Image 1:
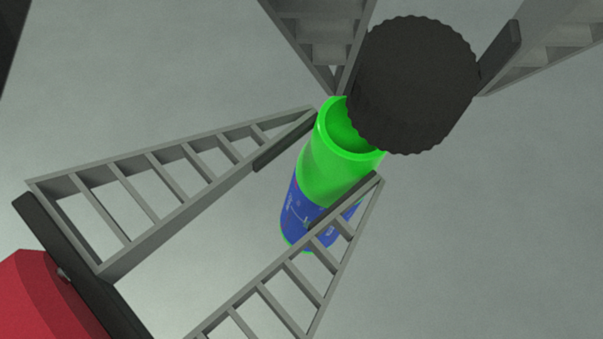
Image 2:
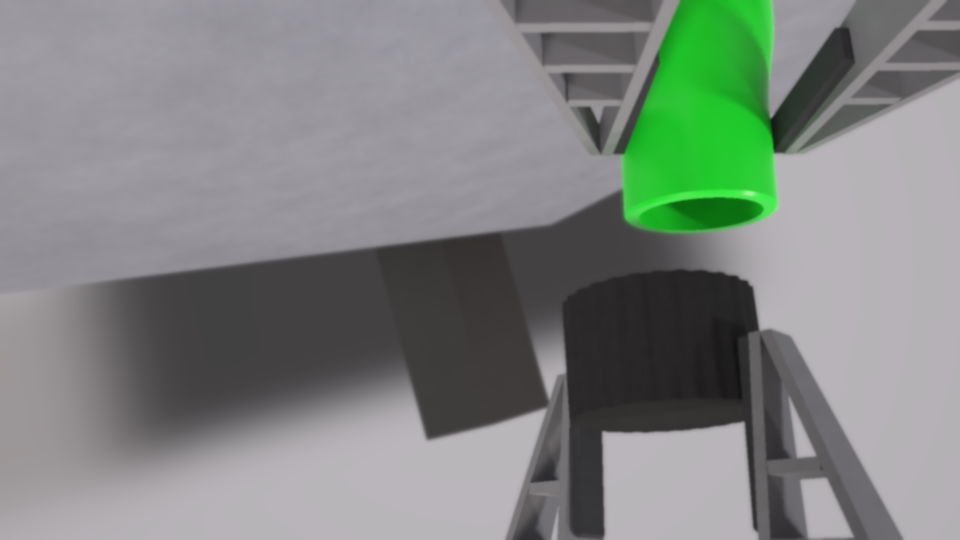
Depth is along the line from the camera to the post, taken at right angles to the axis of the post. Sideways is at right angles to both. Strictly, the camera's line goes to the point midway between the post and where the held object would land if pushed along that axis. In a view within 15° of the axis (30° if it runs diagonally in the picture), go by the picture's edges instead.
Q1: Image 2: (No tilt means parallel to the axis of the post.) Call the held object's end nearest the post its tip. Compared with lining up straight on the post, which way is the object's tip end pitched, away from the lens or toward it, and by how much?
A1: Away from the lens, 7°

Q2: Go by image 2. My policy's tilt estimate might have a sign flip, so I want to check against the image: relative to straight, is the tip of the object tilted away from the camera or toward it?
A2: The tip is tilted away from the camera.

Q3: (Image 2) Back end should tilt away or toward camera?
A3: away

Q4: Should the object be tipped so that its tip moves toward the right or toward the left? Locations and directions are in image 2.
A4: Its tip should move toward the right.

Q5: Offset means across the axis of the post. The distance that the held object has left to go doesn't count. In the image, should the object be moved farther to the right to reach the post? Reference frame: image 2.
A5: Yes

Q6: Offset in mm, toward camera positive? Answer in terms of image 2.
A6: -5.3 mm

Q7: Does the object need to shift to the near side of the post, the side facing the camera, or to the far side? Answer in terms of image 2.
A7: near

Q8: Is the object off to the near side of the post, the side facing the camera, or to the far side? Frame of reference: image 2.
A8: far
